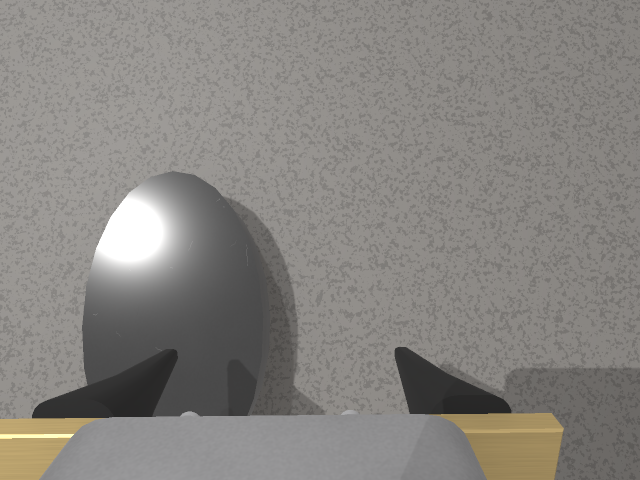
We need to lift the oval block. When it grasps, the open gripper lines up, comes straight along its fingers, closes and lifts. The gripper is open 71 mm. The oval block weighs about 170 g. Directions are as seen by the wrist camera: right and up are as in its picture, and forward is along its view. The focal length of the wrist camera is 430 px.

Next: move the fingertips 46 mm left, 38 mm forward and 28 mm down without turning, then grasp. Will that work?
Yes.

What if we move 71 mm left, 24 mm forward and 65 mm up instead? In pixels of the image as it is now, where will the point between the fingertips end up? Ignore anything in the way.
[106, 168]

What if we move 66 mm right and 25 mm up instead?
[489, 276]
